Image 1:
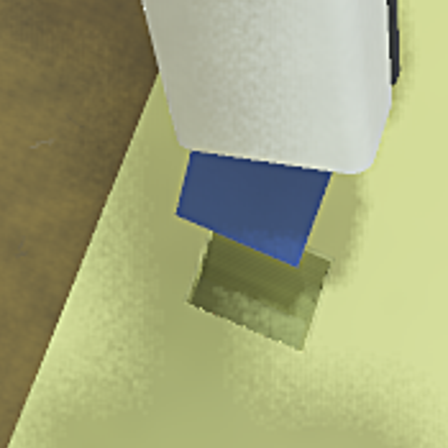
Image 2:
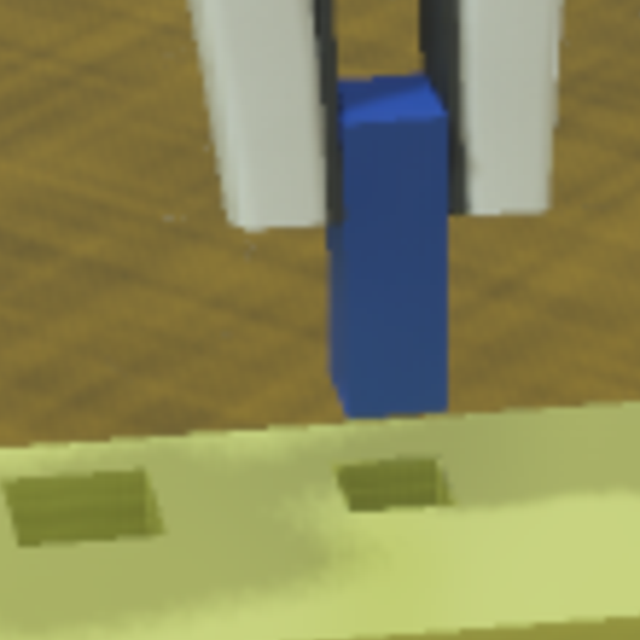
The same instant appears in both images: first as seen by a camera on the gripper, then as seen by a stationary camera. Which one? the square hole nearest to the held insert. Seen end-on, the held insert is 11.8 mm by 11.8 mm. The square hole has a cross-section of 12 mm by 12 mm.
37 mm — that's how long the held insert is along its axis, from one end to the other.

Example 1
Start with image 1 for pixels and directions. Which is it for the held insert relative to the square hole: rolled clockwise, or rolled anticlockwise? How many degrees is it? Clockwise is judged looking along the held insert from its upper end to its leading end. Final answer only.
0 degrees
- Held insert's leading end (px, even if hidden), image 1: [251, 199]
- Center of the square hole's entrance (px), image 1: [261, 279]
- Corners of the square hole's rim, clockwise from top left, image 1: [219, 209], [331, 259], [303, 349], [187, 300]
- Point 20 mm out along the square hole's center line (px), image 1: [313, 131]
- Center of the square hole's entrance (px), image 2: [393, 483]
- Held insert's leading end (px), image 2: [389, 396]
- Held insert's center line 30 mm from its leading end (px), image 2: [386, 153]
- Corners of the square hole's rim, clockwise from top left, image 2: [333, 464], [435, 456], [455, 503], [351, 511]
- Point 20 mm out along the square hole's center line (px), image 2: [395, 325]
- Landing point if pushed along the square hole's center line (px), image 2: [388, 471]
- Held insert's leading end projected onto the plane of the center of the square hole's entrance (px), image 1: [230, 266]
